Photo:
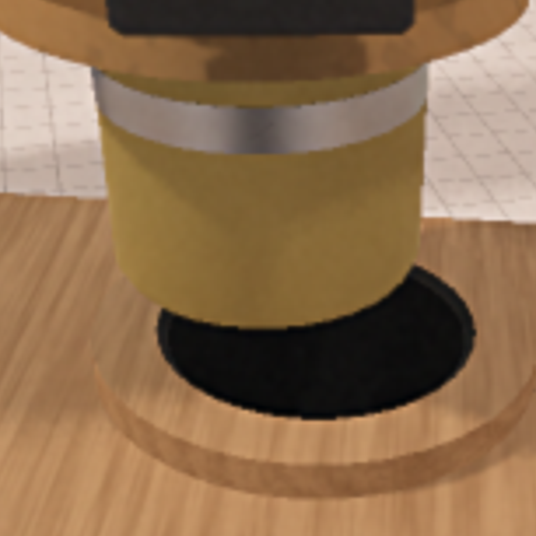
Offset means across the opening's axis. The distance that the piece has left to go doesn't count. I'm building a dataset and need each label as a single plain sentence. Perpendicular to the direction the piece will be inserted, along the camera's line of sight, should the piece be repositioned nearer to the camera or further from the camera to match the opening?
It should be repositioned nearer to the camera.
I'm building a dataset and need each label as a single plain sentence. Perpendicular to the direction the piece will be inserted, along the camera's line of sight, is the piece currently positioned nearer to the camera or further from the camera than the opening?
It is positioned further from the camera.
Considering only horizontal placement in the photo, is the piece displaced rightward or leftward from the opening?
It's displaced leftward.
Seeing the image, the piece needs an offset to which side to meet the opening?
The right
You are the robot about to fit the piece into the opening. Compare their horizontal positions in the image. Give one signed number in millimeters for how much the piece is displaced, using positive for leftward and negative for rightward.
+4.5 mm
